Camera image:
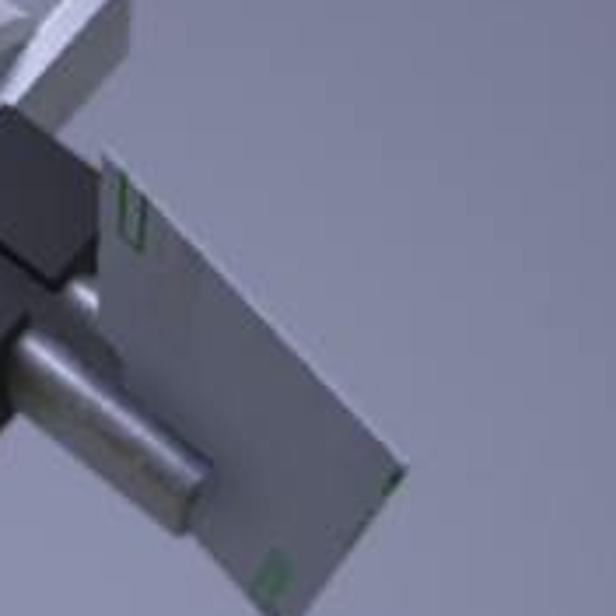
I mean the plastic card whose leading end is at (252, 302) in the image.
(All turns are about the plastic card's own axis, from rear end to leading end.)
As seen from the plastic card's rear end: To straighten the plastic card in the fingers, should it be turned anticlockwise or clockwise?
Clockwise

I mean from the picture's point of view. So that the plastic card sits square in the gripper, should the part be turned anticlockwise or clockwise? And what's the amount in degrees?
Anticlockwise, 9.2°

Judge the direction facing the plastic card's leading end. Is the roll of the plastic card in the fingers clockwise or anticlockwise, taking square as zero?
Clockwise
